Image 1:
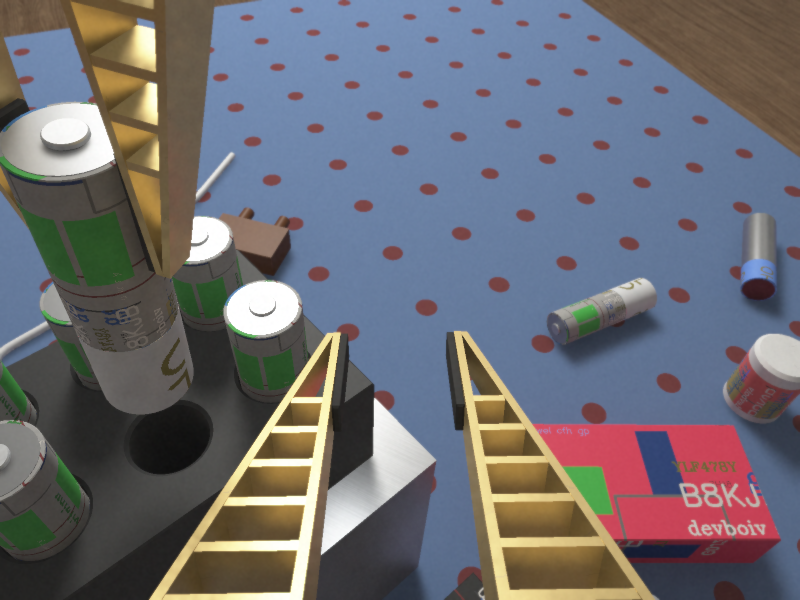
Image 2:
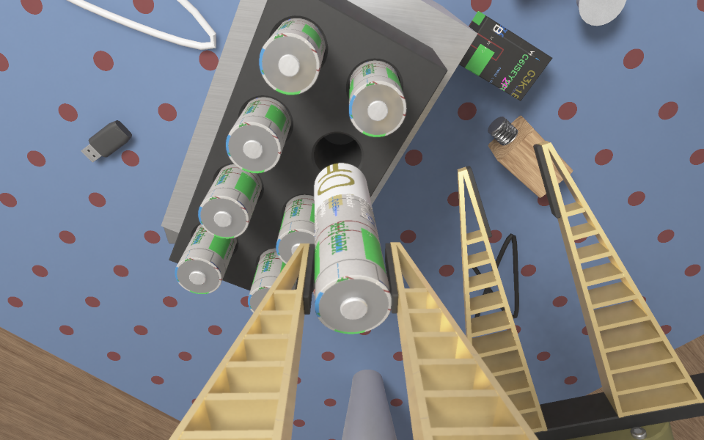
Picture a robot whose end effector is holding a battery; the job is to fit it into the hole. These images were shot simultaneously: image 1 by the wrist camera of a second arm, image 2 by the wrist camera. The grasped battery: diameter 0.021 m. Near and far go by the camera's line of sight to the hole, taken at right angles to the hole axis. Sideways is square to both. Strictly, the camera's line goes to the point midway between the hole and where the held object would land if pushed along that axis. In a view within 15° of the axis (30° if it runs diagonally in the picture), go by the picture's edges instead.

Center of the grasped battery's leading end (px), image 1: [148, 377]
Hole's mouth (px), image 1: [169, 436]
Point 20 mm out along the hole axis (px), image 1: [151, 396]
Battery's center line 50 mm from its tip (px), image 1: [97, 228]
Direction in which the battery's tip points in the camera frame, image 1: [-0.11, 0.64, 0.76]
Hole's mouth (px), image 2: [337, 156]
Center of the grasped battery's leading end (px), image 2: [340, 186]
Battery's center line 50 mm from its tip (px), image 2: [348, 262]
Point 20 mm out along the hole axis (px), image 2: [336, 176]
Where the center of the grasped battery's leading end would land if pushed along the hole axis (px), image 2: [342, 156]
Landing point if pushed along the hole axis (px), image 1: [175, 438]

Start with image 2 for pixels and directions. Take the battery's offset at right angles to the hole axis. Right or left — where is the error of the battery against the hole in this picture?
Right

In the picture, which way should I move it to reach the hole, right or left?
left

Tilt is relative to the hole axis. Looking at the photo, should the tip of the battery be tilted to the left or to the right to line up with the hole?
To the right.

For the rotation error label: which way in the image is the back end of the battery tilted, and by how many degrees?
Right, 4°

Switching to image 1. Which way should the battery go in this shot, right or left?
It should go left.

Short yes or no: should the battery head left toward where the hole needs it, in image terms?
Yes
